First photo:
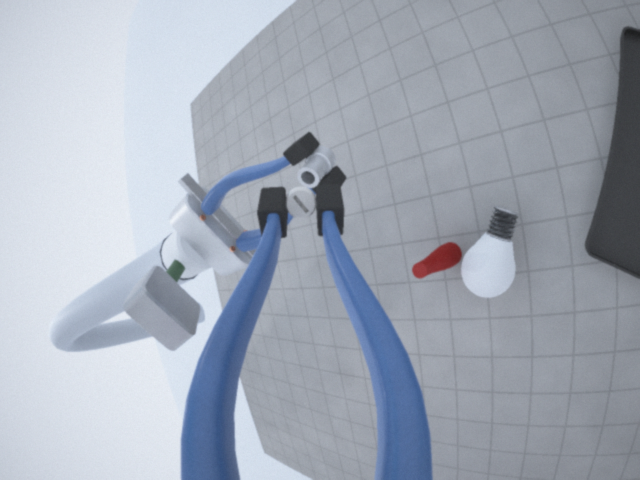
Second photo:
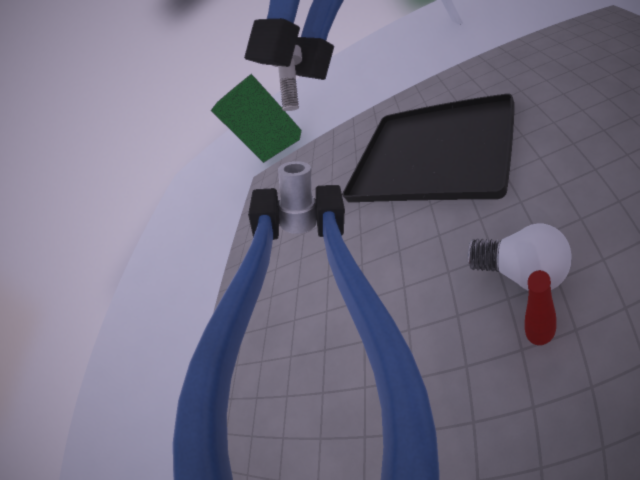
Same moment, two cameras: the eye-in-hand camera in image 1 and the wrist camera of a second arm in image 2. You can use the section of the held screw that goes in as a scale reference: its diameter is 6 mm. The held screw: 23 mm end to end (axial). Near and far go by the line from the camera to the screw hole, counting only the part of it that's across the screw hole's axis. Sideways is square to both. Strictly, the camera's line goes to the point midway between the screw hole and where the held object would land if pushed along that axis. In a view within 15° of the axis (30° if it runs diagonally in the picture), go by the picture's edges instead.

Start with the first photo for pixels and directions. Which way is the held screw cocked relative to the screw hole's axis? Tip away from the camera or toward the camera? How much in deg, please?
Away, 30°
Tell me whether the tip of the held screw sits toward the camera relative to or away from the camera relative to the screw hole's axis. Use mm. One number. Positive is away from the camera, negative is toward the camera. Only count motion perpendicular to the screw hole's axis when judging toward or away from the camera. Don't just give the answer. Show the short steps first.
The first photo: tip at (302, 192), screw hole at (308, 177)
The second photo: tip at (290, 108), screw hole at (294, 168)
Let g be the gap along the axis, d the offset away from the first photo's camera, and s the offset to the right in the first photo
s ≈ 1.9 mm
In the first photo it looks 6.6 mm out along the axis: 0.6 g + 0.8 d - 0.01 s = 6.6
In the second photo it looks 20.8 mm out along the axis: 0.9 g - 0.43 d + 0.11 s = 20.8
Solving: g = 19.8 mm, d = -6.5 mm
Final answer: -6.5
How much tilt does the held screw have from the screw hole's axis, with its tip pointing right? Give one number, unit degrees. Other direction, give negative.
-5
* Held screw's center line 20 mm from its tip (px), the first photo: (301, 202)
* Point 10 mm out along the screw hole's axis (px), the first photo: (300, 187)
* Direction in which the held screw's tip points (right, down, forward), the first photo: [-0.03, -0.33, 0.94]
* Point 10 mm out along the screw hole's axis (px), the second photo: (292, 142)
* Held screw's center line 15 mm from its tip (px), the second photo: (286, 69)
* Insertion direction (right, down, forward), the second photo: [0.02, 0.77, 0.64]
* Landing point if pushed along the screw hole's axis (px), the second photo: (294, 160)
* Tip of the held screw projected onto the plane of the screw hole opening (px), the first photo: (317, 171)
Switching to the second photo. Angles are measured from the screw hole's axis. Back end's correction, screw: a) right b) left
a
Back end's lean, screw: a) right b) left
b
